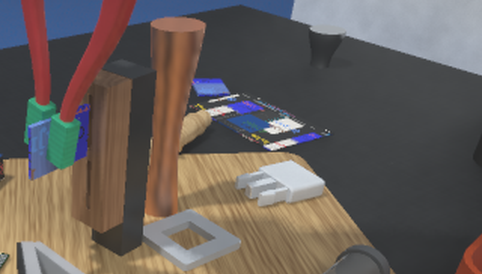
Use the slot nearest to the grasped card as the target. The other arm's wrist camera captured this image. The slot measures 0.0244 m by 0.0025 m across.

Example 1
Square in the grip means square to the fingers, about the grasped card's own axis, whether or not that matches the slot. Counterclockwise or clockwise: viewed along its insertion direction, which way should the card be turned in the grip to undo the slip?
It should be turned clockwise in the grip.
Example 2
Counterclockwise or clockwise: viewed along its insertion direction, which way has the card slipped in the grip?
It has slipped counterclockwise in the grip.
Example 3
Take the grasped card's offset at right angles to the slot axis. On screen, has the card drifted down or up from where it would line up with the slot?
Down
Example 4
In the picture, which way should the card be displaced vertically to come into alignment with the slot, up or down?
Up
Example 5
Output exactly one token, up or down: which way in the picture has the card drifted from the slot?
down
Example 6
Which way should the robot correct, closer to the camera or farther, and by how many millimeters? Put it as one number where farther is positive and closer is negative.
-1.7 mm
